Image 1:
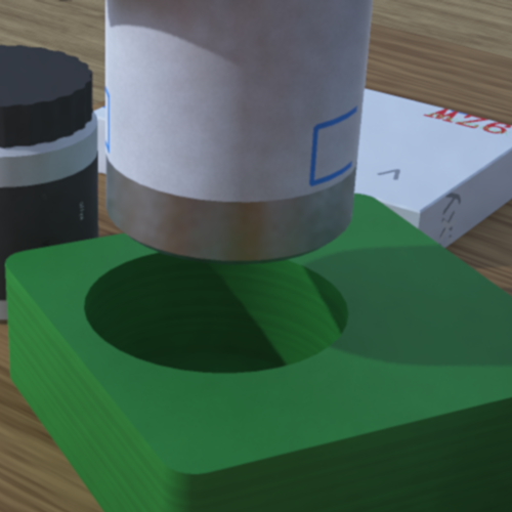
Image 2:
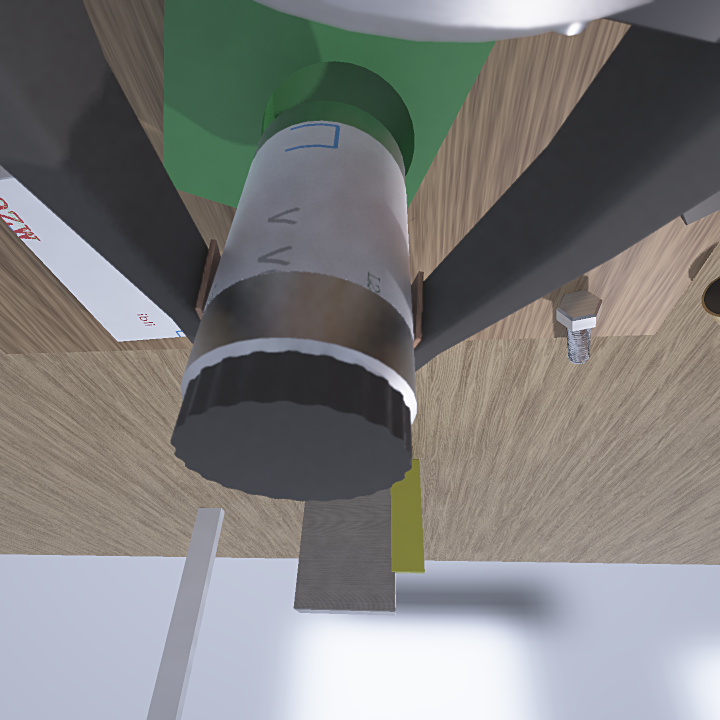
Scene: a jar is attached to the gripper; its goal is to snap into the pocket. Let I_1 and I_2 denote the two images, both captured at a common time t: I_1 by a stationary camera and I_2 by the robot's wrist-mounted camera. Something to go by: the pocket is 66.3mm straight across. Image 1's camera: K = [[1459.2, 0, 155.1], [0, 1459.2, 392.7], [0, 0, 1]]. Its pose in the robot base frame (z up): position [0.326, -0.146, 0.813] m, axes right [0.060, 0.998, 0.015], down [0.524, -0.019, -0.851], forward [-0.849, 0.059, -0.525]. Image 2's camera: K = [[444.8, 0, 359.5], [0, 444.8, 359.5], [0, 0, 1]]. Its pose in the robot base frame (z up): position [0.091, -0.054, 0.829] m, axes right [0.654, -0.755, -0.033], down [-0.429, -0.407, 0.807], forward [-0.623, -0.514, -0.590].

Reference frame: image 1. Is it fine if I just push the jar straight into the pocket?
Yes. It's lined up and straight, so slide it straight in.
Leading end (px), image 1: [228, 213]
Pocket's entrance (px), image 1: [215, 305]
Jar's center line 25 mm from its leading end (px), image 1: [233, 114]
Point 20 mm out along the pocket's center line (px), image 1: [218, 233]
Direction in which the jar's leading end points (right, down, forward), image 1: [-0.02, 0.85, 0.53]
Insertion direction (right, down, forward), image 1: [-0.02, 0.85, 0.52]
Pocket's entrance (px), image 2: [338, 147]
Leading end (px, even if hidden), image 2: [330, 177]
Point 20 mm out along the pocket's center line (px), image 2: [335, 172]
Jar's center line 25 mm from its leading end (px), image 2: [325, 215]
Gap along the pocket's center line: 25 mm
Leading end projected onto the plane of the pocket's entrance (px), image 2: [334, 143]
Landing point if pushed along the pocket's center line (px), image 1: [224, 305]

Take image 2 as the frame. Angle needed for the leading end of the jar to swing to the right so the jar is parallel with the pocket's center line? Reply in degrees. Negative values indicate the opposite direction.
0.0
